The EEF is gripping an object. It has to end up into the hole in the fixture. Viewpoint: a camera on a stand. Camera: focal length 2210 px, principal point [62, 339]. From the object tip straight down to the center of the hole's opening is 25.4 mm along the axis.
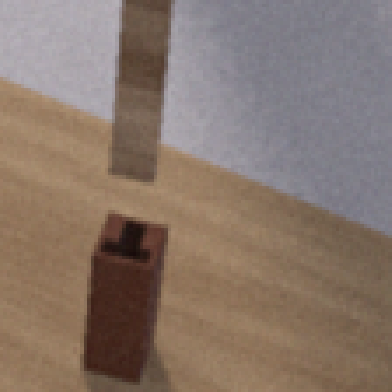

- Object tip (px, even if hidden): [136, 165]
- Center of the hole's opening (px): [130, 240]
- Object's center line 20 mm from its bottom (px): [142, 101]
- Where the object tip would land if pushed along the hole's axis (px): [128, 240]
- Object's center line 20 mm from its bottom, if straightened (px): [143, 102]
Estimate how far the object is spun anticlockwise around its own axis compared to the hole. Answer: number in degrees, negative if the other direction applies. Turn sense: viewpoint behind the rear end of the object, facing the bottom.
0
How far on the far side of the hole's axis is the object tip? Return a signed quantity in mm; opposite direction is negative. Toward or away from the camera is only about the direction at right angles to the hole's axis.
-0.2
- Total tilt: 1°
